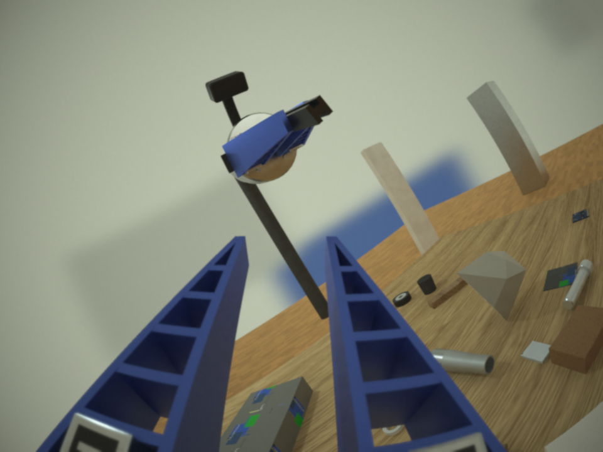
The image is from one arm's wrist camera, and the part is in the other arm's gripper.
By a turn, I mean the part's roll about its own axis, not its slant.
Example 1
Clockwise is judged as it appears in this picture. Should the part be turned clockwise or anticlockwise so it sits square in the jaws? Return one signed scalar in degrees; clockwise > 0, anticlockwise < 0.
19

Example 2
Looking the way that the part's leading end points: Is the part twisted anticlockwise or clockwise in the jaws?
Clockwise

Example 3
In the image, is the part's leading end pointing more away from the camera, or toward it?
Toward

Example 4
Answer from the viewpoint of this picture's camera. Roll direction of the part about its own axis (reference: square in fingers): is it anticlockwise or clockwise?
Anticlockwise
